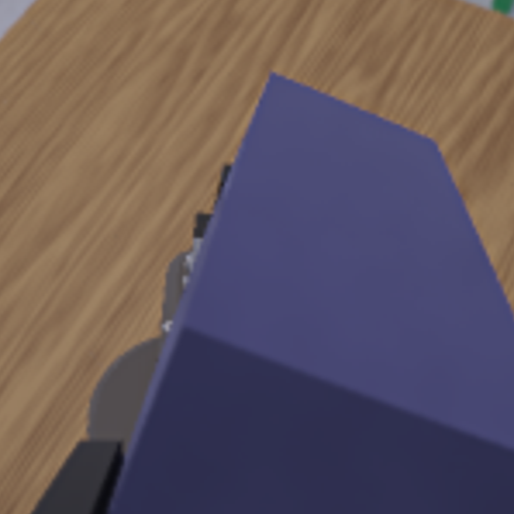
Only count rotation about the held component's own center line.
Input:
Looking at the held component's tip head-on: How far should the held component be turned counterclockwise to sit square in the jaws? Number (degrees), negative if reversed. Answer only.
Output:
-23
